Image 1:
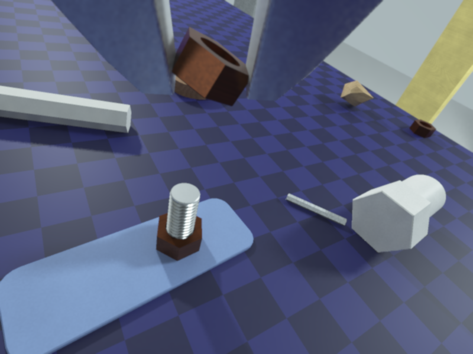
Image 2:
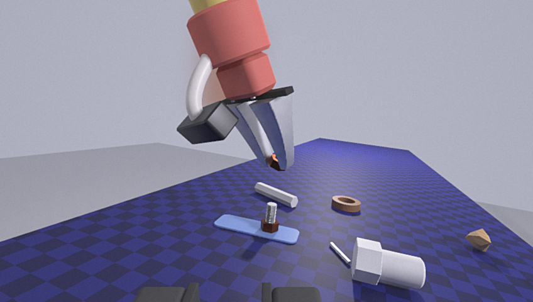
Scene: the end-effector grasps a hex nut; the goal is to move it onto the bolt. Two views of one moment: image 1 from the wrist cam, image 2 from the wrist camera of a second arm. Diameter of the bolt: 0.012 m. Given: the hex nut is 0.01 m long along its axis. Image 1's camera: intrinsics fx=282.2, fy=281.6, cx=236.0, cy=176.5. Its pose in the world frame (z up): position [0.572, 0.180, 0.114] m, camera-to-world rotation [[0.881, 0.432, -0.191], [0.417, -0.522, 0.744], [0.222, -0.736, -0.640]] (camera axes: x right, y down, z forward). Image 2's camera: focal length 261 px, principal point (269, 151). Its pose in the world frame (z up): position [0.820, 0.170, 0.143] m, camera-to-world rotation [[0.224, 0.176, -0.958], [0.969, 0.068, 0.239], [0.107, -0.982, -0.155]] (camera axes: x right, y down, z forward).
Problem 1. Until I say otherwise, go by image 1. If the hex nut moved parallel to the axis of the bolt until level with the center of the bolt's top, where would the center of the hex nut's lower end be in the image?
(185, 192)
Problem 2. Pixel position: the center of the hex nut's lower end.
(202, 83)
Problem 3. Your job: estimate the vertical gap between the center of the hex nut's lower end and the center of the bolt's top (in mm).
45.5
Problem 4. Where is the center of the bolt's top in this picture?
(185, 192)
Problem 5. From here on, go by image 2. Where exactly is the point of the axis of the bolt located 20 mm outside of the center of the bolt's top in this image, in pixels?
(273, 187)
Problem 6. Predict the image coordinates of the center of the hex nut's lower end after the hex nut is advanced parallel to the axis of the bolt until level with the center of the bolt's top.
(272, 204)
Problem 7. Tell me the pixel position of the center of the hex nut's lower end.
(276, 166)
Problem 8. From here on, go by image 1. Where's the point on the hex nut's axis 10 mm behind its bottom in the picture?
(220, 52)
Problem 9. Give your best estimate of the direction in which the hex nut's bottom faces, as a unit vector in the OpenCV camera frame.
[-0.55, 0.69, 0.46]
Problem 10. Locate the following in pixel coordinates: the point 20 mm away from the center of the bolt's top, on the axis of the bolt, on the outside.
(191, 152)
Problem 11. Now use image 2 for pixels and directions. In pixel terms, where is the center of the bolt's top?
(272, 204)
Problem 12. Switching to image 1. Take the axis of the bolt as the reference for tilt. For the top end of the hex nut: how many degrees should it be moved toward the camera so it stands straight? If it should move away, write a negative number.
+6°
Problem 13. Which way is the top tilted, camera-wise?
Away from the camera.
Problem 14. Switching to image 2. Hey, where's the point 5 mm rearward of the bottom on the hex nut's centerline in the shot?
(278, 162)
